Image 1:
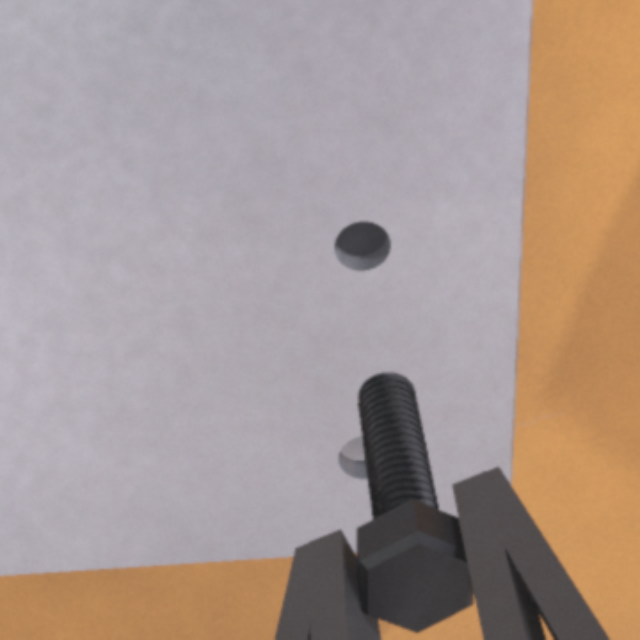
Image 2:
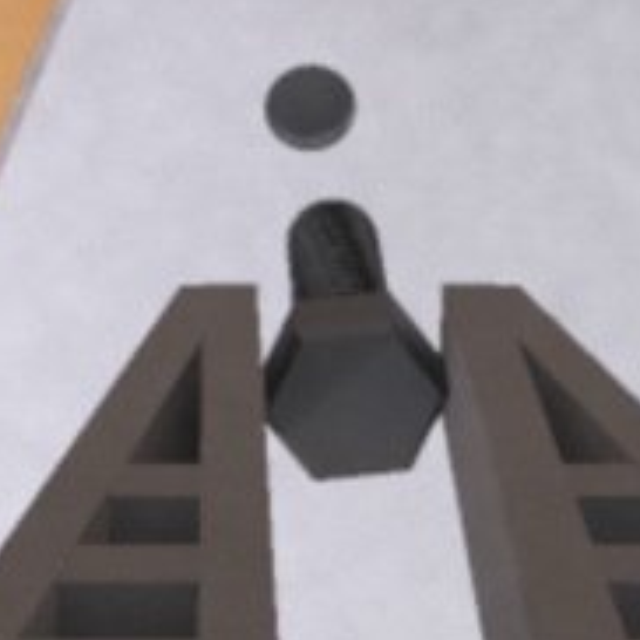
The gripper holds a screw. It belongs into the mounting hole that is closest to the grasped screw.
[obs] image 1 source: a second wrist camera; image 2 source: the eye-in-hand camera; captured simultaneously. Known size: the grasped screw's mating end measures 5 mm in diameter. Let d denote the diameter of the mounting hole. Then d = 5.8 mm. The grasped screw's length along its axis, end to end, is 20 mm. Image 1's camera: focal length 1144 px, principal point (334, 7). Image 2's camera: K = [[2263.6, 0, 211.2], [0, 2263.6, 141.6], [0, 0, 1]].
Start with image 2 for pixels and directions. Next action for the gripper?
It's lined up and straight, so slide it straight in.
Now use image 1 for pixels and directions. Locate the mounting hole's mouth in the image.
(362, 246)
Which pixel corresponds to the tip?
(386, 395)
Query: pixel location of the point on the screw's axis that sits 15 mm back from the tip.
(408, 532)
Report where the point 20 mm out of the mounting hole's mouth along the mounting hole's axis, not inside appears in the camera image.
(383, 370)
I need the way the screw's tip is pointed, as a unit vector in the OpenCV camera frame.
[-0.07, -0.34, 0.94]
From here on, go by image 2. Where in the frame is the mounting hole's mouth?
(310, 108)
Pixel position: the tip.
(332, 239)
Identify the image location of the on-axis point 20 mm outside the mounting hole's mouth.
(325, 225)
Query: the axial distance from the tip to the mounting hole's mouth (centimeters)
2.3 cm
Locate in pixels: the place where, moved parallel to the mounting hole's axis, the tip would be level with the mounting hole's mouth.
(313, 103)
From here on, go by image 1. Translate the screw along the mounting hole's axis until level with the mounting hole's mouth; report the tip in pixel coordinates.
(361, 249)
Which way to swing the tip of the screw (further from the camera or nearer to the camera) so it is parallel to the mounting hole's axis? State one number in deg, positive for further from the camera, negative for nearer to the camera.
0
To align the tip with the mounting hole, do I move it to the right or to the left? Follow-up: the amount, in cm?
0.0 cm
